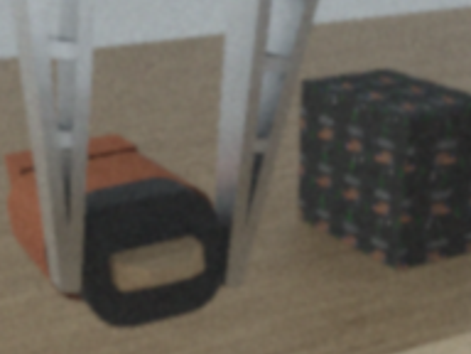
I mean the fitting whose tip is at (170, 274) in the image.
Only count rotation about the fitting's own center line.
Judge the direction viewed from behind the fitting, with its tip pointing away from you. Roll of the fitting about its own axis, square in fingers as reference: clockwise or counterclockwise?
clockwise
